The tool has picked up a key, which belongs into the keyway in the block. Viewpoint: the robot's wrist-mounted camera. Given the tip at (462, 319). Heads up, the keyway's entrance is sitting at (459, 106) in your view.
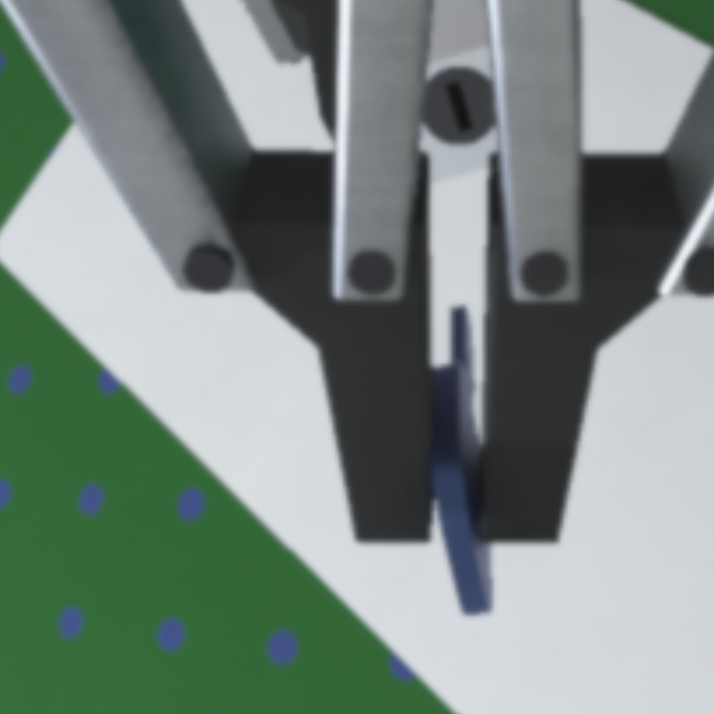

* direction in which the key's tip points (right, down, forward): [-0.01, -0.74, 0.67]
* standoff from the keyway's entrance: 65.5 mm
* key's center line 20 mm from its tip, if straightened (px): (462, 405)
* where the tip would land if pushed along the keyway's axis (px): (462, 119)
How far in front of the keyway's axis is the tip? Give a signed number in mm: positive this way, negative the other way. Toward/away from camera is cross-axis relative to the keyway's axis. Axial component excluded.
-2.3
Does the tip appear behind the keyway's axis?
yes
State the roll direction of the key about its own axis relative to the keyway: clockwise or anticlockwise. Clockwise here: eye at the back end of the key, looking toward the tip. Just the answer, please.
clockwise
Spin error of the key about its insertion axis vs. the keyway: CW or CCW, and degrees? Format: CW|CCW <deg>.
CW 7.1
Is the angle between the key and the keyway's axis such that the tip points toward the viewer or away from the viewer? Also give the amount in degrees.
toward, 1.2°
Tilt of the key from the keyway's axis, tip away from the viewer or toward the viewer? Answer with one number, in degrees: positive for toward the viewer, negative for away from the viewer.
1.2
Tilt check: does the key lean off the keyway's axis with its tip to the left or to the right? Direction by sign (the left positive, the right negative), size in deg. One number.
0.3
